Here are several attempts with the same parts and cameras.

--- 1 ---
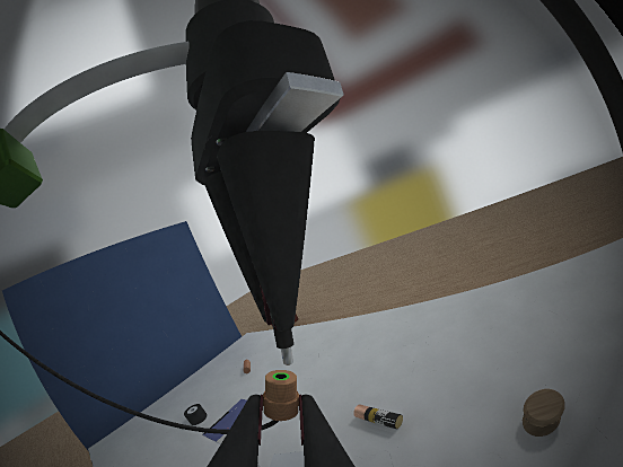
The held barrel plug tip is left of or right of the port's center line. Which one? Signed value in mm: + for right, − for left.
4

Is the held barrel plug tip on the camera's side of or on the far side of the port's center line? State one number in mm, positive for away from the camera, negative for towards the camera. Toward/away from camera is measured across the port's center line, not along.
-3
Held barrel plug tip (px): [288, 363]
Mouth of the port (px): [281, 376]
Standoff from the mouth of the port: 9 mm

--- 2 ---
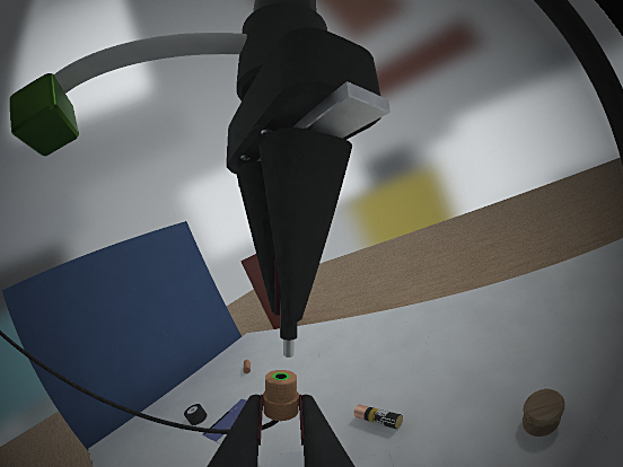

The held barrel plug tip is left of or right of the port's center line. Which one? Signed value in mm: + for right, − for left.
4

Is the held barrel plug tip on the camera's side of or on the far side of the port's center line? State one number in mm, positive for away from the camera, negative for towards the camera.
1
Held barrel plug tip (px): [288, 356]
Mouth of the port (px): [281, 376]
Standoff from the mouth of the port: 12 mm

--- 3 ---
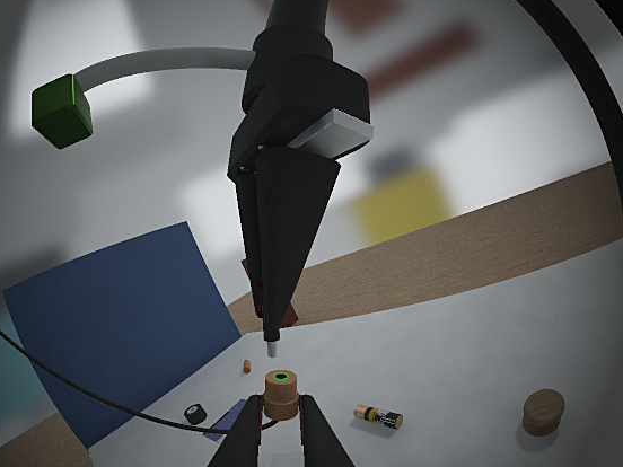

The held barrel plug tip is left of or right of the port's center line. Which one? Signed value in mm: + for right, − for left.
-5

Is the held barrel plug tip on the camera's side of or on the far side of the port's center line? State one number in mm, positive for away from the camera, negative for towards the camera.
10
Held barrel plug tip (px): [272, 356]
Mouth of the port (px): [281, 376]
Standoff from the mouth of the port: 8 mm

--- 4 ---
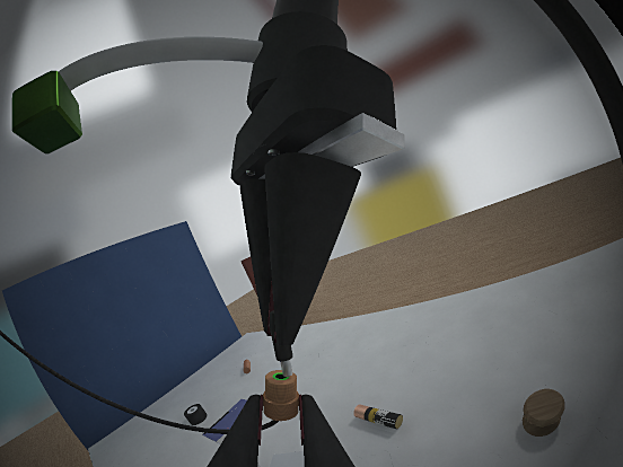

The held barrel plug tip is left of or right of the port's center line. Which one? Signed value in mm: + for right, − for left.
4

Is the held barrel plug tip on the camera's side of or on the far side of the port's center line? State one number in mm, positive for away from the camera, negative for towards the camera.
-1
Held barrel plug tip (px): [288, 375]
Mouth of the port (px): [281, 376]
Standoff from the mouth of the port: 1 mm

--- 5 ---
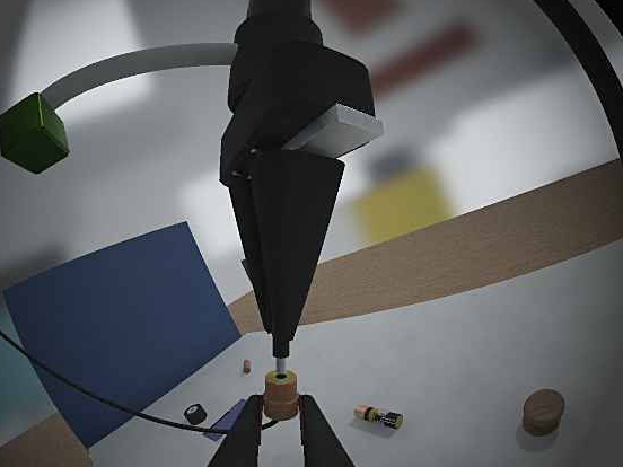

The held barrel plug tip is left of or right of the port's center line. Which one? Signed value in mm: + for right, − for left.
0

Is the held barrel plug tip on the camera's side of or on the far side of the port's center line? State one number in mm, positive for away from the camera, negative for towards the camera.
0
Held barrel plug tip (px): [281, 373]
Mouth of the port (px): [281, 376]
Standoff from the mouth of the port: 2 mm

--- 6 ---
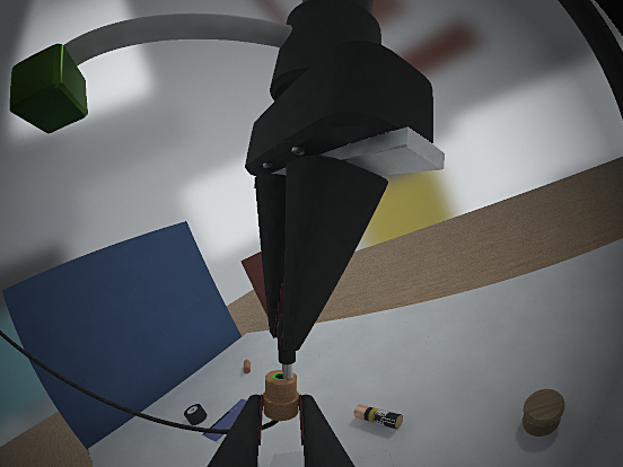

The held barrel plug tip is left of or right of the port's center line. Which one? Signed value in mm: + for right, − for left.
4

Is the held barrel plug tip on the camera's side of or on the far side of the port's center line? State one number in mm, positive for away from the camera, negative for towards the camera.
-2
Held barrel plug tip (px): [287, 377]
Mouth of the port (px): [281, 376]
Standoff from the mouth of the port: 0 mm

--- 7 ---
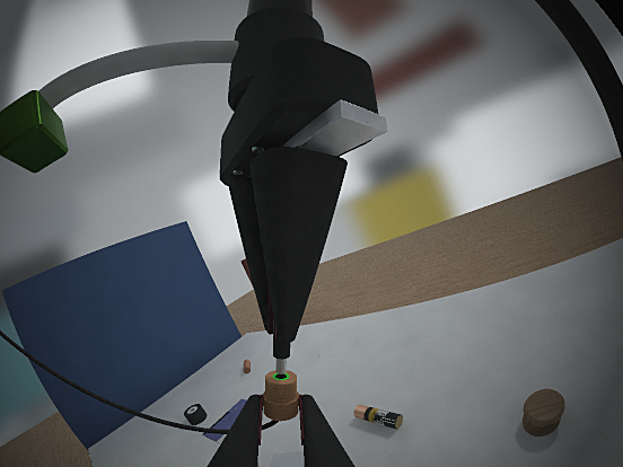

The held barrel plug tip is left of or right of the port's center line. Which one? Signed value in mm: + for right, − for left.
0

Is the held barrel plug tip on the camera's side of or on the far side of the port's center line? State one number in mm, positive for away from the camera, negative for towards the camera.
0
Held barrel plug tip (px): [280, 372]
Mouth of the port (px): [281, 376]
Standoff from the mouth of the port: 2 mm

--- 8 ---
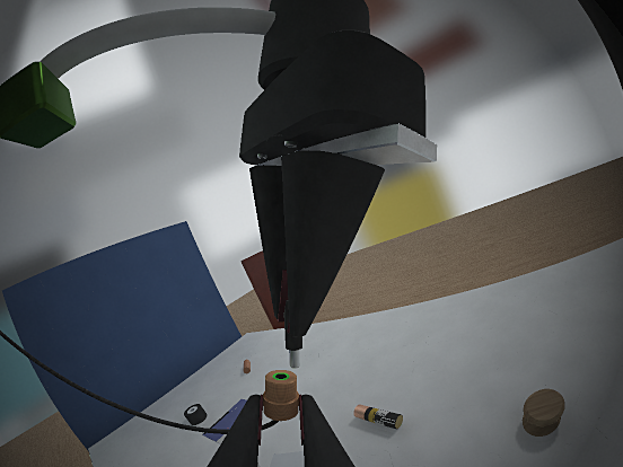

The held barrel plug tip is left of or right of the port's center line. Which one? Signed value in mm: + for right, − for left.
8

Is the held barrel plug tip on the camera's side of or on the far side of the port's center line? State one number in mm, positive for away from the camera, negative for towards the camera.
0
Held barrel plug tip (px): [294, 367]
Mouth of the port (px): [281, 376]
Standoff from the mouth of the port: 6 mm
